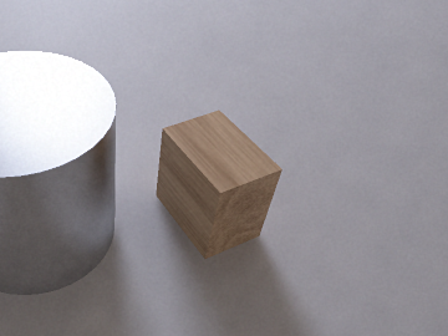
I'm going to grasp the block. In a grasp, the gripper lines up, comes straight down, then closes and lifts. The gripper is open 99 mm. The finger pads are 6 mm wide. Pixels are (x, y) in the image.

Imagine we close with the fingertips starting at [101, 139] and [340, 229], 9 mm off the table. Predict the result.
It slips out as the fingers close.
